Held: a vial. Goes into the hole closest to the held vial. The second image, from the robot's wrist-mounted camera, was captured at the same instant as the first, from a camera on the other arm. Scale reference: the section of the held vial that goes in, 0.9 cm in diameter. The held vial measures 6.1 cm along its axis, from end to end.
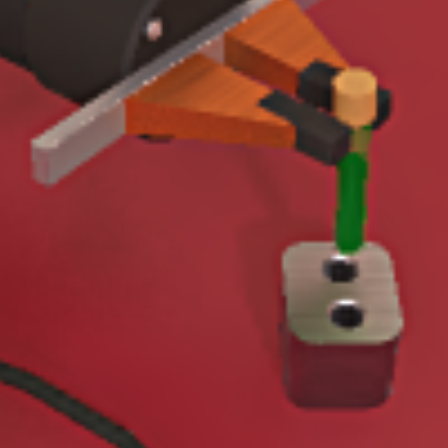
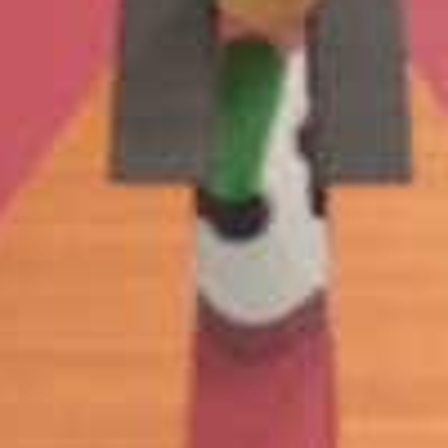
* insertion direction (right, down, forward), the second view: [-0.01, 0.49, 0.87]
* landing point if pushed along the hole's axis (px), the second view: (234, 197)
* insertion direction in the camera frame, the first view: [-0.01, 0.72, 0.69]
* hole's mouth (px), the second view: (236, 208)
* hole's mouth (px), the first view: (340, 269)
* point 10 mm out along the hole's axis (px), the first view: (343, 244)
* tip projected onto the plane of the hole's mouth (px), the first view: (346, 271)
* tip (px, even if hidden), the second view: (232, 172)
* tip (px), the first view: (349, 246)
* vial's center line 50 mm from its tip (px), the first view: (354, 114)
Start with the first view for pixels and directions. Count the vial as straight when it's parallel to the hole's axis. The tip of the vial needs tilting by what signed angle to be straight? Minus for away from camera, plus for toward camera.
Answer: +4°
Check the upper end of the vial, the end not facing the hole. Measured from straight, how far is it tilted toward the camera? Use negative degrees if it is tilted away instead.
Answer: 4°
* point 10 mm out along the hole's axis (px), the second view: (235, 183)
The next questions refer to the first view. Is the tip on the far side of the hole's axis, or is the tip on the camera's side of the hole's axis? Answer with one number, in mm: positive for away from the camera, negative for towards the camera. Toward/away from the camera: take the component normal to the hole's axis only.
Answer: -0.5
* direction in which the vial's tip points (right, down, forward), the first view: [0.05, 0.67, 0.74]
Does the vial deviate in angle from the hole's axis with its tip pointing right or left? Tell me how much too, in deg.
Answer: right, 3°
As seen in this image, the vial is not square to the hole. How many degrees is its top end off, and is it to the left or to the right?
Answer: 3 degrees, to the left
